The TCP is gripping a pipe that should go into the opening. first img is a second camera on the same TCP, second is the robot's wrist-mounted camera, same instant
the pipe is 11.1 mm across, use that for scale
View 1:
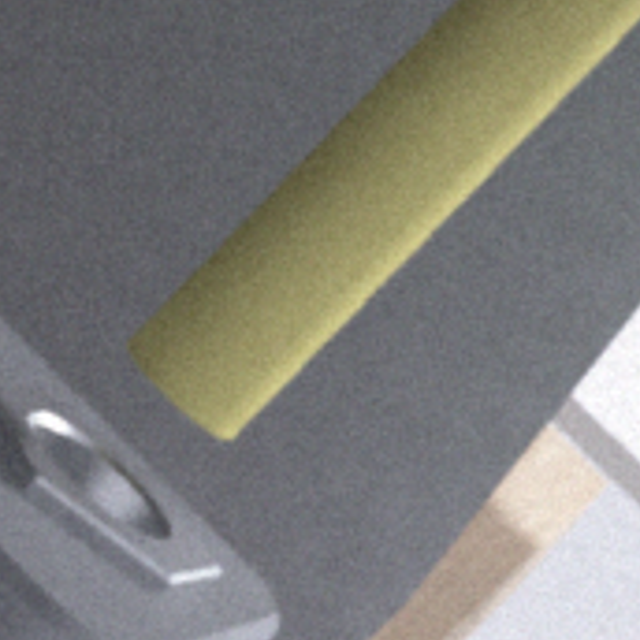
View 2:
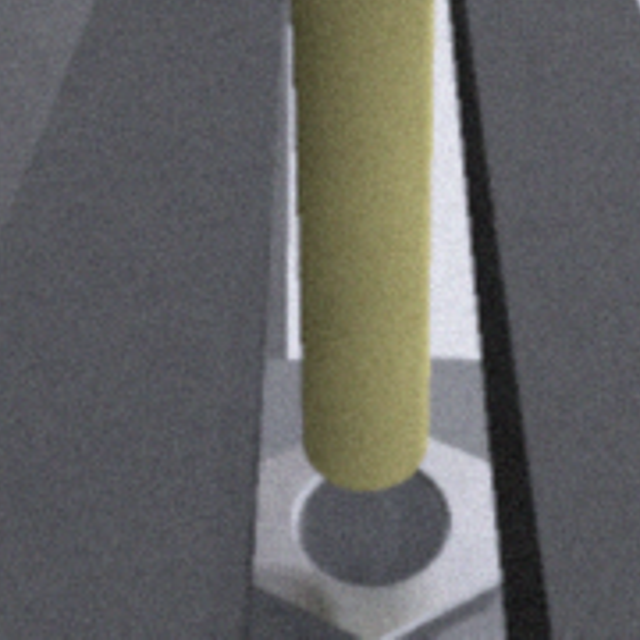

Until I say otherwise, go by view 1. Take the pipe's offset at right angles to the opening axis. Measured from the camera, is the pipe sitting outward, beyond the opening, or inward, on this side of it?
Outward
